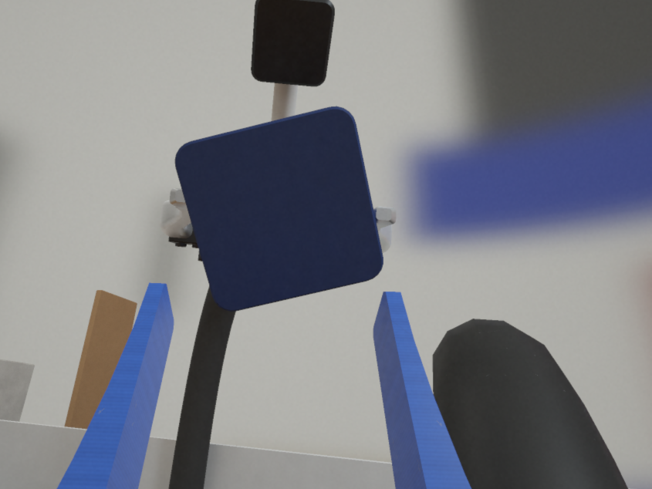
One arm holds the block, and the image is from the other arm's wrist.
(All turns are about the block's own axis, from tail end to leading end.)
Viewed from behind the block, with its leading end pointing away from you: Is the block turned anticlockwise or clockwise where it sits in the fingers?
clockwise
